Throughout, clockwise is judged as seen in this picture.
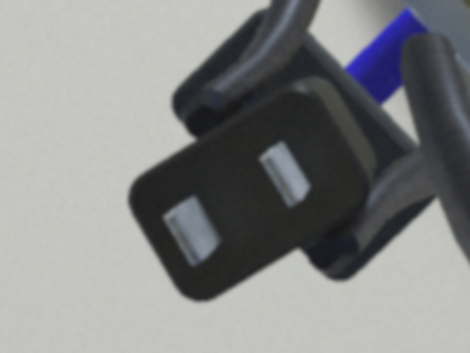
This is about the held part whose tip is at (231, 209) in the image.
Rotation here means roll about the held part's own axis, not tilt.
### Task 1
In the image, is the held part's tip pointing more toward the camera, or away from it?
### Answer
Toward
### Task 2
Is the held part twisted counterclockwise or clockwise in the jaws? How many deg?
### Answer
Clockwise, 12 deg
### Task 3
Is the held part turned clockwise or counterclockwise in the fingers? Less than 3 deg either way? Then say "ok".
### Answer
Clockwise
